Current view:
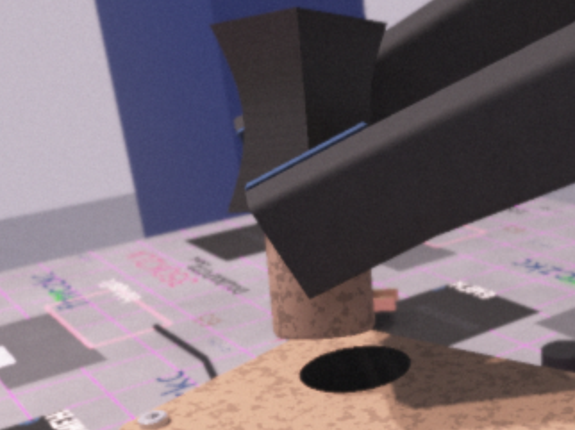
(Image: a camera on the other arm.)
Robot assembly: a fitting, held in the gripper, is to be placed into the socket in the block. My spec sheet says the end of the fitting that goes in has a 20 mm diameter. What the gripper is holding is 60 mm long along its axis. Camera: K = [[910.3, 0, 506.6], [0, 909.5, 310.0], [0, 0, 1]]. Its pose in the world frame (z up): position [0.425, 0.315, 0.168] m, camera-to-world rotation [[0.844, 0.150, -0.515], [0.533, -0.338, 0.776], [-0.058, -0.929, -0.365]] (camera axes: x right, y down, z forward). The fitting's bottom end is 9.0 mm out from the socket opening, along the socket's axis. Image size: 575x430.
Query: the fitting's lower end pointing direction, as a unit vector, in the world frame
[0.12, -0.20, -0.97]
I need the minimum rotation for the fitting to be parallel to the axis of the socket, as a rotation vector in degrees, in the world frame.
[11, 7, 0]
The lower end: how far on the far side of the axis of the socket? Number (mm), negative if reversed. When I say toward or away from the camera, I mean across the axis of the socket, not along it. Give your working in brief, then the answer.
Lower end at (325, 331), socket at (355, 367)
Gap along the axis ≈ 9.0 mm
Pushed straight in, it lands at (330, 372)
Its miss has a component of 0.8 px to the near side
Scale that way ≈ 2.0 px/mm
Offset = 0.8 / 2.0 = 0.4 mm
Answer: -0.4
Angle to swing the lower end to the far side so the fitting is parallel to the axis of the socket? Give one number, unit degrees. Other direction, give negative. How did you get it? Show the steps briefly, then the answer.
If it were straight, the fitting would be seen about 68° from end-on
It's seen about 81° from end-on
Its top leans 81 - 68 = 13° to the far side, so its lower end points to the near side
Answer: 13
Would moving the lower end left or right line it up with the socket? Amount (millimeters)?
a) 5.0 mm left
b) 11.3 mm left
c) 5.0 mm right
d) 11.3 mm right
c
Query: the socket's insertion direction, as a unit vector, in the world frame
[0.00, 0.00, -1.00]
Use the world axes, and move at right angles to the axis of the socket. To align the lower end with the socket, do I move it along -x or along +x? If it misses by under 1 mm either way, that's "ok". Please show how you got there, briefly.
Move right ≈ 5.0 mm, along [0.71, 0.71, 0.00]
Move to the far side ≈ 0.4 mm, along [-0.71, 0.71, 0.00]
x: 5.0 × 0.71 + 0.4 × -0.71 = 3.3 mm
Answer: +x
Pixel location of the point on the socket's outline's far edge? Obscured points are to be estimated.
(351, 346)
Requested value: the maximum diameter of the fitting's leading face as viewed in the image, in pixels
97
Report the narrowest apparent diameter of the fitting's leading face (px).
15
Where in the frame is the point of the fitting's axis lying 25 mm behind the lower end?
(314, 205)
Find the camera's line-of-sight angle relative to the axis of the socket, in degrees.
66
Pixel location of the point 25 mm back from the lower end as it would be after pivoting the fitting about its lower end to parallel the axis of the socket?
(307, 210)
